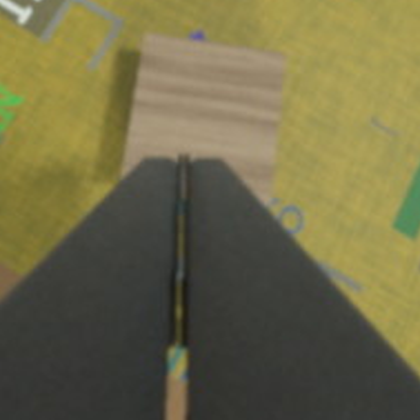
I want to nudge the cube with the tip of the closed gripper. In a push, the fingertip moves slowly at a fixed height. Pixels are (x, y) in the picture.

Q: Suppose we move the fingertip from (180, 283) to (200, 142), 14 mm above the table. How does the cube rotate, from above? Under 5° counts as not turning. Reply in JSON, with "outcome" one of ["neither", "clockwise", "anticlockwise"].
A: {"outcome": "neither"}
